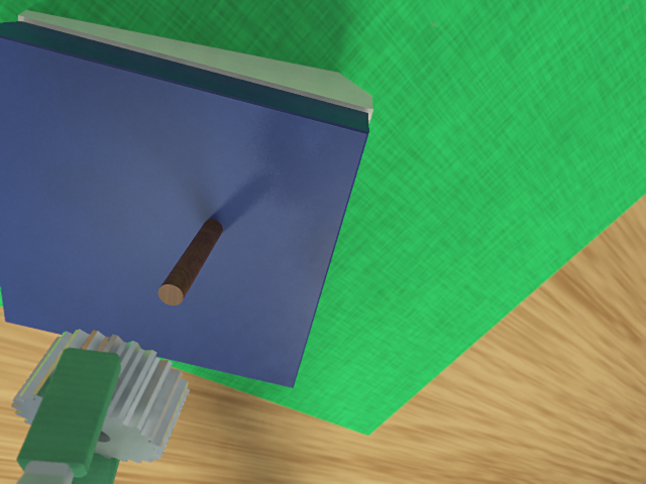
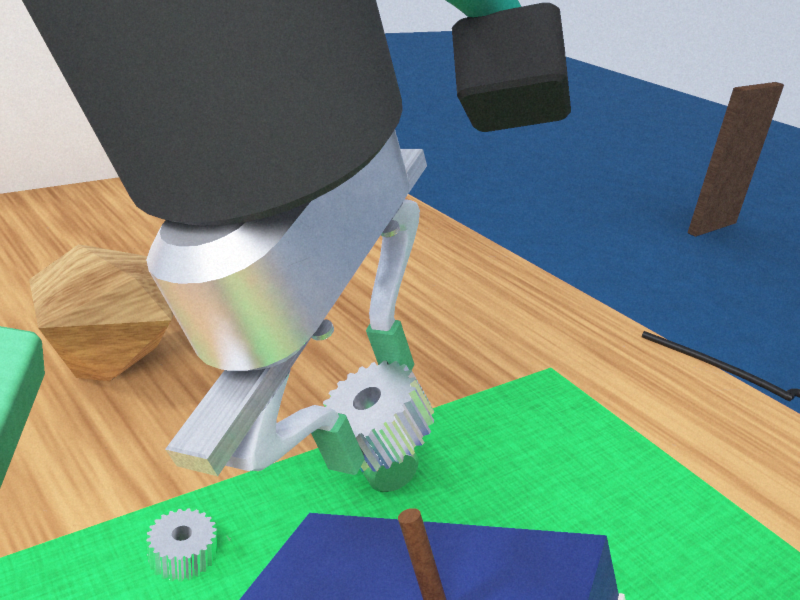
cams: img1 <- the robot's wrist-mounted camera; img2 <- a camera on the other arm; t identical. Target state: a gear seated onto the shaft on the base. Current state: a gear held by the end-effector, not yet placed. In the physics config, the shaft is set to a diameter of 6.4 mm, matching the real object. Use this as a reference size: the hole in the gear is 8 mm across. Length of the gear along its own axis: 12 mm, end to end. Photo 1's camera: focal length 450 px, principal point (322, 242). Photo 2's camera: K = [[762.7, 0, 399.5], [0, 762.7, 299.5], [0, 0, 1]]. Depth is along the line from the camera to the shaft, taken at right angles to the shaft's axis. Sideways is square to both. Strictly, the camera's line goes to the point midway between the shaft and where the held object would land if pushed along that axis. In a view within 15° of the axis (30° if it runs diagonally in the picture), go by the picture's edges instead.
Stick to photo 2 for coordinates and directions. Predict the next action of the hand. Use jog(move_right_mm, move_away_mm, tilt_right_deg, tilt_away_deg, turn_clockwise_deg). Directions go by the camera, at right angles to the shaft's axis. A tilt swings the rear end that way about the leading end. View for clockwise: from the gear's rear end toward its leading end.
jog(-1.0, -0.8, 12, 13, 0)
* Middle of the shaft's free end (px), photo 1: (170, 295)
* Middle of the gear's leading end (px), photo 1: (123, 369)
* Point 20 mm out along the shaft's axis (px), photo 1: (135, 350)
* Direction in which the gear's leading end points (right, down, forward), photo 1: [0.18, -0.70, 0.69]
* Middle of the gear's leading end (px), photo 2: (387, 430)
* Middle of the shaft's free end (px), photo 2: (409, 515)
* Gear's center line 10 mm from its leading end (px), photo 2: (370, 404)
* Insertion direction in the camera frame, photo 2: [0.25, 0.91, 0.33]
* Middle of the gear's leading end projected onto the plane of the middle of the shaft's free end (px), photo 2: (412, 513)
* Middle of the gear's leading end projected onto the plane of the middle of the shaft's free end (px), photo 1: (172, 291)
